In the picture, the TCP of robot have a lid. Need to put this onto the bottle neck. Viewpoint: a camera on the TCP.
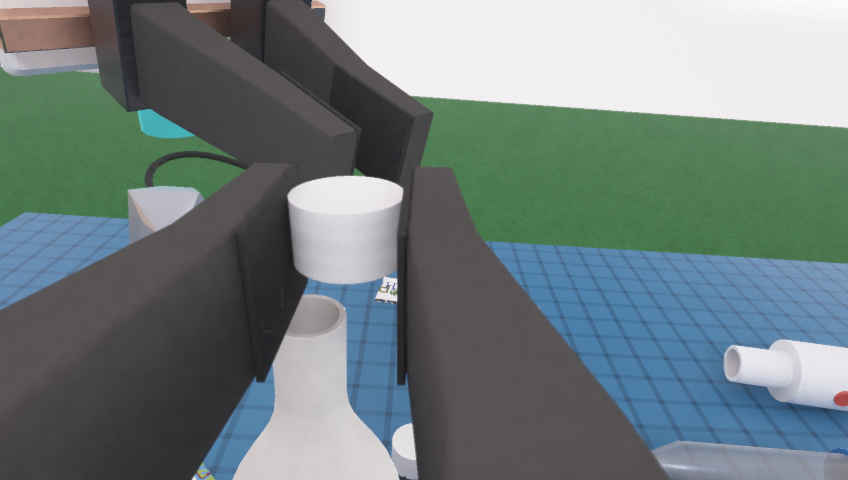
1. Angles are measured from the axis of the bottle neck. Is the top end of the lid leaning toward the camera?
No
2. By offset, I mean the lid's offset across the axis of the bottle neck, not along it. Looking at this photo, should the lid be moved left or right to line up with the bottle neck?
It should be moved left.
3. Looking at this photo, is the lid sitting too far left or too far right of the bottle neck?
It's sitting too far right.
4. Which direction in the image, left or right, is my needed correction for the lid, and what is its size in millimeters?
Left, 6.9 mm
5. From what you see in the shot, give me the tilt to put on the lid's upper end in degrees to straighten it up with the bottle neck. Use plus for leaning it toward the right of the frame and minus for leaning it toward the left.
2°
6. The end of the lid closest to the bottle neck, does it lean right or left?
It leans right.
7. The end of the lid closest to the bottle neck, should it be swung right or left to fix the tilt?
It should be swung left.
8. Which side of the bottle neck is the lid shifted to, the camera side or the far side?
The camera side, 1.5 mm.
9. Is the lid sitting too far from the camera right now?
No
